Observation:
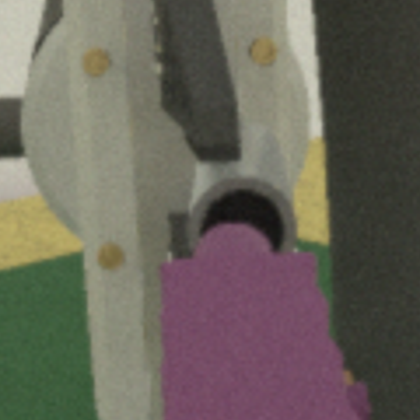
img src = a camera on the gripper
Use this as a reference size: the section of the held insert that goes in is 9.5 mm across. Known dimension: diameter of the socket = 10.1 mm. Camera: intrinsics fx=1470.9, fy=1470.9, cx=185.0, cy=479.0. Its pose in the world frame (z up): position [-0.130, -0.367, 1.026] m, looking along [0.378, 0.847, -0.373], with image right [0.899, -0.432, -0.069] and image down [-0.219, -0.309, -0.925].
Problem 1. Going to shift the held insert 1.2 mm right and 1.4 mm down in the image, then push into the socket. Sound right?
No. That move goes the wrong way. Swing the held insert's tail end 3 deg left and 8 deg up in the image, pivoting on its tip. Shift the held insert 1.2 mm right and 1.4 mm up in the image. Then guide it straight in.
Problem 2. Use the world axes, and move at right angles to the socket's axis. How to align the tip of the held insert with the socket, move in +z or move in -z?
+z
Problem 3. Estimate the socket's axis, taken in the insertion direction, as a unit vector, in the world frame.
[0.46, 0.89, -0.02]
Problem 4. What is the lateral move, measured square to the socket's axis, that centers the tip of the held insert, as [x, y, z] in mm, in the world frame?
[1.2, -0.6, 1.3]
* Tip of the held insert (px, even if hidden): (232, 260)
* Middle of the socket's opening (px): (242, 231)
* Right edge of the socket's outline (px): (283, 232)
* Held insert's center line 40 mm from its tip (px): (252, 411)
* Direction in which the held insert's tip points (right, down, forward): [-0.02, -0.48, 0.88]
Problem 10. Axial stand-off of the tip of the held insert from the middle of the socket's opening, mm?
Can't tell exactly from nearly end-on: probably 5 to 24 mm. A side view would settle it.
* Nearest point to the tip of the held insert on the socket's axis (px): (243, 249)
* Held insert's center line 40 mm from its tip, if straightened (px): (232, 354)
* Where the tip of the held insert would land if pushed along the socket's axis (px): (232, 242)
